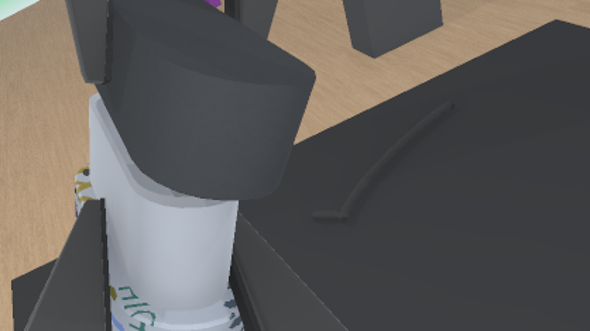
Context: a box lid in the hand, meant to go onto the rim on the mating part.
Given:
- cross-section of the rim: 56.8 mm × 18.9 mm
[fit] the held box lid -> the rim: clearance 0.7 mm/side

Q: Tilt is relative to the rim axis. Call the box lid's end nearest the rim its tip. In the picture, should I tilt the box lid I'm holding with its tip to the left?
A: No

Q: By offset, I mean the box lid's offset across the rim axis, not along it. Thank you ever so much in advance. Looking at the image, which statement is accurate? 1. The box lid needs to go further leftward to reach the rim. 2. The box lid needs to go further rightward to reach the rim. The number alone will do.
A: 1

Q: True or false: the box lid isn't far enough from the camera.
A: True

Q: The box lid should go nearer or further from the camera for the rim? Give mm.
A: Further, 8 mm.
